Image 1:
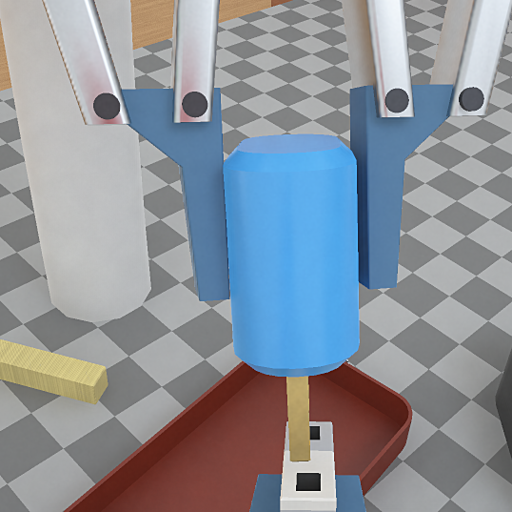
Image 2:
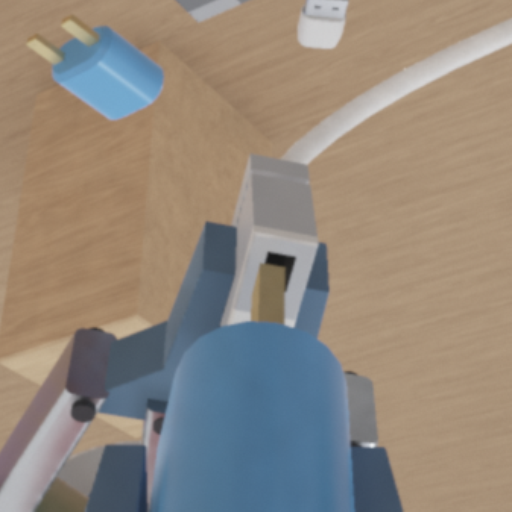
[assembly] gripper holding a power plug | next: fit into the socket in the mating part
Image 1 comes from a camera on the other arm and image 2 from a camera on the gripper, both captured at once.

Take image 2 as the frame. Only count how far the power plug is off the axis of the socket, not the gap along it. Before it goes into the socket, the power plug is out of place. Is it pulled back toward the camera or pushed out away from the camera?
Pulled back
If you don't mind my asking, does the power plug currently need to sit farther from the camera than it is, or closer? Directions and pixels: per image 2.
farther
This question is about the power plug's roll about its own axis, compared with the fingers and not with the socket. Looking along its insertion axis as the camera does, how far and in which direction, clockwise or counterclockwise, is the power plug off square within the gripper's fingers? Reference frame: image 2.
It's 12° clockwise off square in the fingers.
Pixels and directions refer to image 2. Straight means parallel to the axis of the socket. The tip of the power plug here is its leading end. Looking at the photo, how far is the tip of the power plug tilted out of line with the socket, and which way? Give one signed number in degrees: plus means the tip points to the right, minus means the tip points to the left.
3°
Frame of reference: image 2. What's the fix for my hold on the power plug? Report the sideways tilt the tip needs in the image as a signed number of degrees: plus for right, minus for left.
-3°
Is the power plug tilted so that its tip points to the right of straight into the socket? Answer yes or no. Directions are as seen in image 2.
yes
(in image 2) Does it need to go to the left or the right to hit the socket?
right
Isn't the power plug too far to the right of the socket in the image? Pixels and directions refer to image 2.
No
